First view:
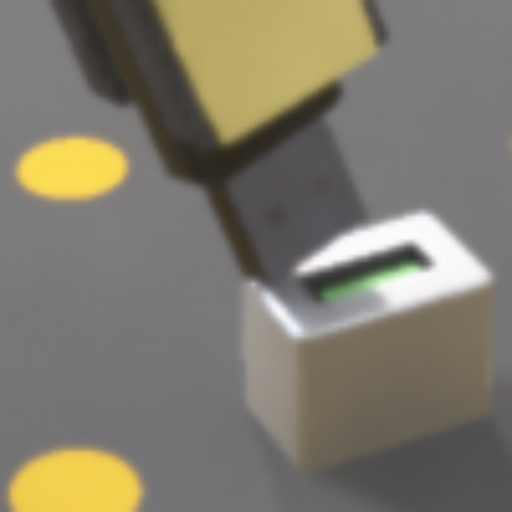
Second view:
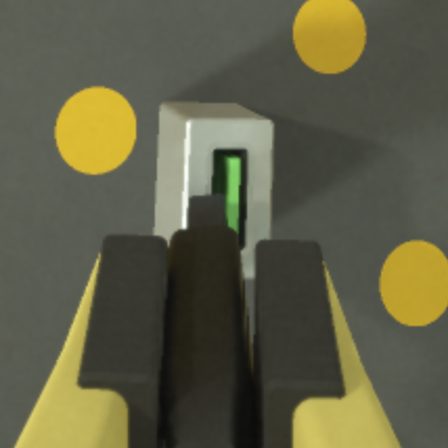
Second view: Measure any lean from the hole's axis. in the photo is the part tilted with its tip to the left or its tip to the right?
right
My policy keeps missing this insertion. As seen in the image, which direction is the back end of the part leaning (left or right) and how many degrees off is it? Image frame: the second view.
Left, 16 degrees
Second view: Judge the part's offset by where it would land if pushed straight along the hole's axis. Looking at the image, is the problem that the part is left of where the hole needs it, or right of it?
It's left of it.
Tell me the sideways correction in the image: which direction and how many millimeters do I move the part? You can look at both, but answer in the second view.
Right, 3 mm
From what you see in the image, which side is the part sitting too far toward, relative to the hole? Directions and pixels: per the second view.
The left
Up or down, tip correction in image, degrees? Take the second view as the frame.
Down 14°
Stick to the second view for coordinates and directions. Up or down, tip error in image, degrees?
Up 14°
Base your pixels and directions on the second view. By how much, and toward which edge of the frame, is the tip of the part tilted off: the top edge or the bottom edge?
14° toward the top edge
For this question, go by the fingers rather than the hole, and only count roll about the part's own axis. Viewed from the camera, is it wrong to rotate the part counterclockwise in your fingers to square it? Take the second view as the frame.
Yes
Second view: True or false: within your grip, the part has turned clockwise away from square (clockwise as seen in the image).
False
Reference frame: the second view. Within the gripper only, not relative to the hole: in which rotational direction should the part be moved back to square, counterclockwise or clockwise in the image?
Clockwise
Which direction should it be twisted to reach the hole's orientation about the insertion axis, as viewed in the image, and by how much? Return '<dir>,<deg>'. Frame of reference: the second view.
clockwise,11
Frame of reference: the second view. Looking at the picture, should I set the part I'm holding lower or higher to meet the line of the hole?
higher
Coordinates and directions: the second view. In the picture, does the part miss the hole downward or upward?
It misses downward in the picture.
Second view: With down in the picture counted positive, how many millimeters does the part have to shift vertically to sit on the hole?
-4 mm
